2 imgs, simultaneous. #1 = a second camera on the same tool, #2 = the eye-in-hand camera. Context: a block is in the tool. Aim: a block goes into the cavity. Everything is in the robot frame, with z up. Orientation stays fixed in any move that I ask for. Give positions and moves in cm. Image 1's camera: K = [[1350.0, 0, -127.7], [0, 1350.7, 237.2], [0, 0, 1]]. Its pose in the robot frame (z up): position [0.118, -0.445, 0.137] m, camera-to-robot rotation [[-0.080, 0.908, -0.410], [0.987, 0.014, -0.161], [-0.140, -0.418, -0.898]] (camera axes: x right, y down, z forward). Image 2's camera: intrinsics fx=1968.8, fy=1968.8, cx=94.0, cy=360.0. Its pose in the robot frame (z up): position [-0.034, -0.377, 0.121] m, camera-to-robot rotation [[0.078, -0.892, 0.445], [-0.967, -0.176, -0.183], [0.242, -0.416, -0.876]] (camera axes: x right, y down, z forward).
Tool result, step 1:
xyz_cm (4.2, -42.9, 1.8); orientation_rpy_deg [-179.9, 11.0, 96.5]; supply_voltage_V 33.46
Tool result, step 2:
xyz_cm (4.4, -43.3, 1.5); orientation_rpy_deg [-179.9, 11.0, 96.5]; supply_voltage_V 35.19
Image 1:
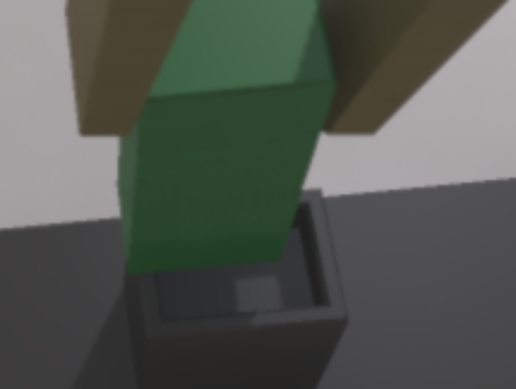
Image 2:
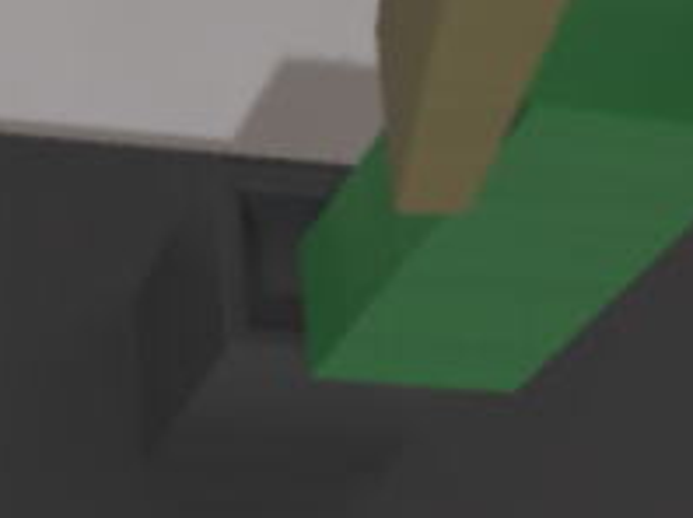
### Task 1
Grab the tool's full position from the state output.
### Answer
(4.4, -43.3, 1.5)
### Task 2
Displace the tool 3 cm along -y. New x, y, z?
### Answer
(4.4, -46.3, 1.5)
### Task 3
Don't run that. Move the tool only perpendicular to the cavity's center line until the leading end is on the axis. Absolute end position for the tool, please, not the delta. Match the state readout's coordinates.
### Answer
(4.9, -42.8, 1.5)
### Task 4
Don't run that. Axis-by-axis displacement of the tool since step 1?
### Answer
(0.2, -0.4, -0.3)
